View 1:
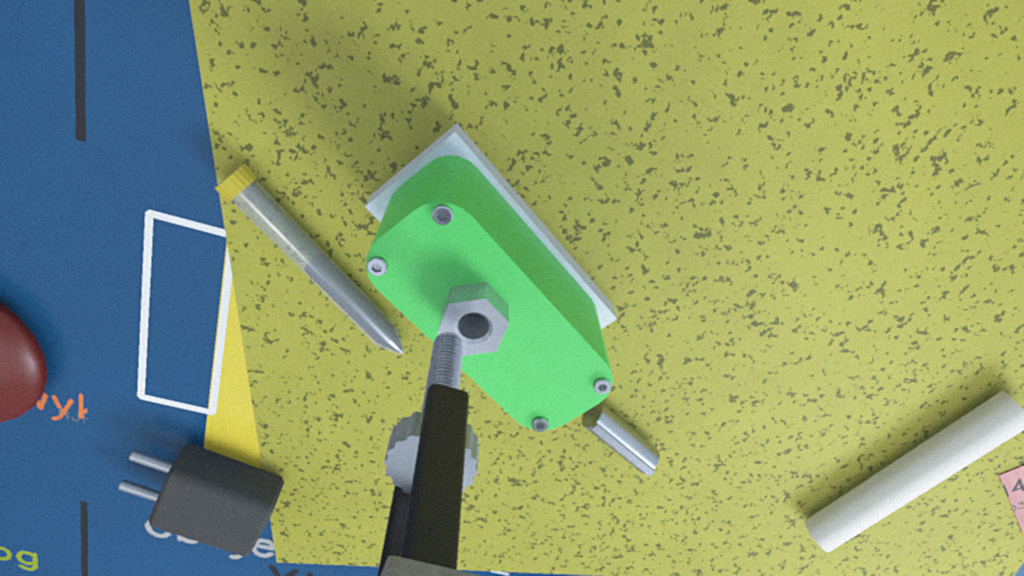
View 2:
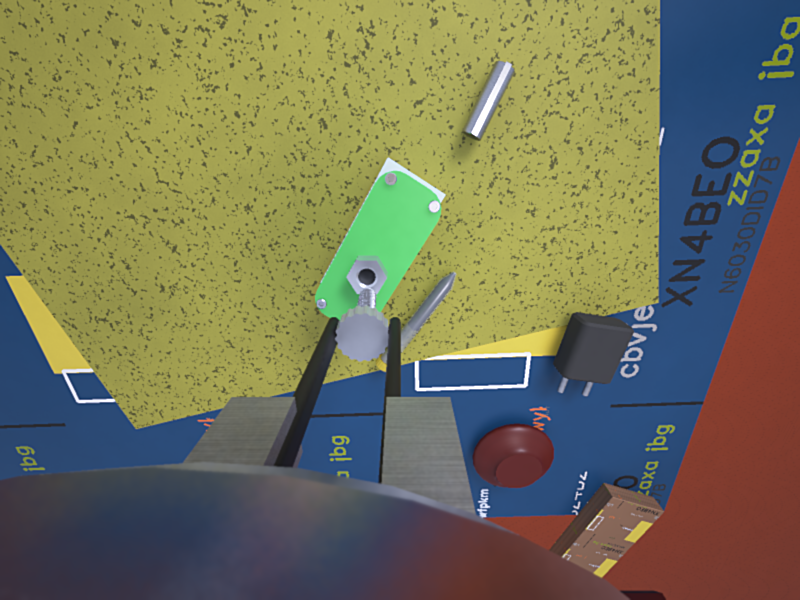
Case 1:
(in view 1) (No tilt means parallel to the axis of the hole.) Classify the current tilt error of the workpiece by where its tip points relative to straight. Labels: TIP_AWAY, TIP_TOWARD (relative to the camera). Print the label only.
TIP_TOWARD

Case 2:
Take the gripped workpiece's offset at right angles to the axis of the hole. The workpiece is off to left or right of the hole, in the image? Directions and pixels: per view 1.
Left

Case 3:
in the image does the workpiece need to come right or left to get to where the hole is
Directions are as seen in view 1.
right
